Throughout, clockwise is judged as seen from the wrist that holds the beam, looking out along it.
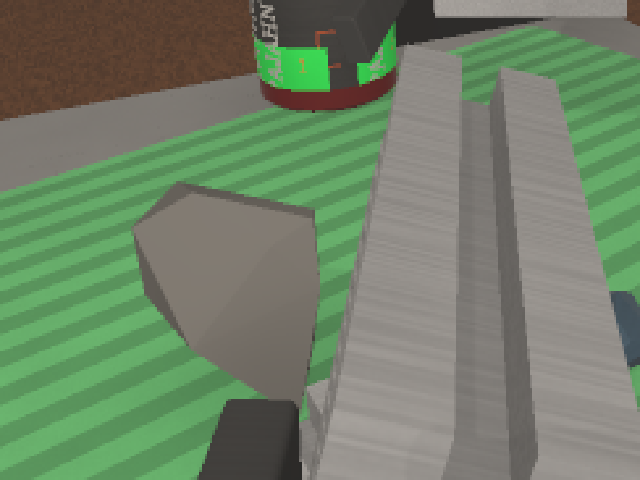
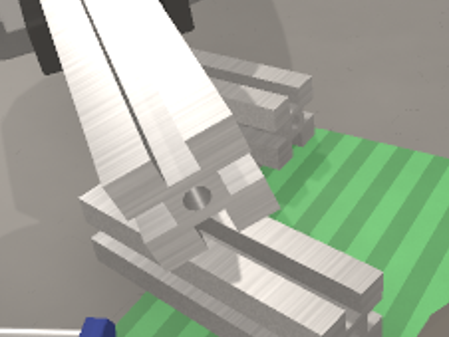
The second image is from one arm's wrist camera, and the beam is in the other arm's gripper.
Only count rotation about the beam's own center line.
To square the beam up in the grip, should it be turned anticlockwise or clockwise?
anticlockwise
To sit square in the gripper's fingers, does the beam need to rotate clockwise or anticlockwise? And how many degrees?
anticlockwise, 13.3°
